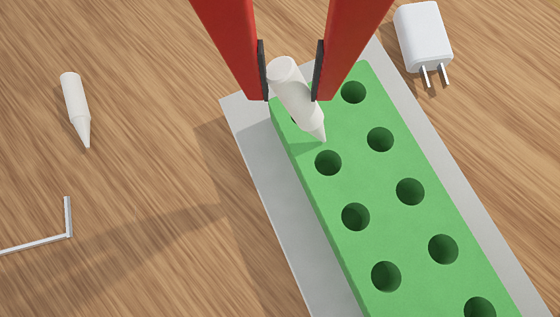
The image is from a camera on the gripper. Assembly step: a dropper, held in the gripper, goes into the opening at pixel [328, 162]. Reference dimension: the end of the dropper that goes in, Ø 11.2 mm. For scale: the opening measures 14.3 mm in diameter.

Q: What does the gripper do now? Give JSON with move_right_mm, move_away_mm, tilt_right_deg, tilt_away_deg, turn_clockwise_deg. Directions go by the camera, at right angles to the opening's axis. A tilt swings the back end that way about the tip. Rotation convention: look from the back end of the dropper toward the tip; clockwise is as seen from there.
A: {"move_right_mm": 5.1, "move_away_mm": -10.5, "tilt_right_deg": 22, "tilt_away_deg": -3, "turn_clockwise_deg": 0}

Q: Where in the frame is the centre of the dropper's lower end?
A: (324, 140)

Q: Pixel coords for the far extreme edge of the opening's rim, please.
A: (331, 150)

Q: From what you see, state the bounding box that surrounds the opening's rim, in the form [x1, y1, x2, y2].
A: [314, 149, 341, 176]

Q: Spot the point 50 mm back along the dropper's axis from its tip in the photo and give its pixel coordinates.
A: (288, 84)

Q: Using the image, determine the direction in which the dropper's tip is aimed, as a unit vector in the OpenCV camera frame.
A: [0.40, 0.41, 0.82]

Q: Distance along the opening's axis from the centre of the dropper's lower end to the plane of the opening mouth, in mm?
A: 1.5 mm

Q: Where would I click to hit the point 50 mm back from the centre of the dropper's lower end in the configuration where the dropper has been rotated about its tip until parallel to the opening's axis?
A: (334, 97)

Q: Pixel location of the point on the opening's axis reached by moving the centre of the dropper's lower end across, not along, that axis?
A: (328, 161)

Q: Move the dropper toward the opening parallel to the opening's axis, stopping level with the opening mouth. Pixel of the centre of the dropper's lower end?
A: (323, 141)
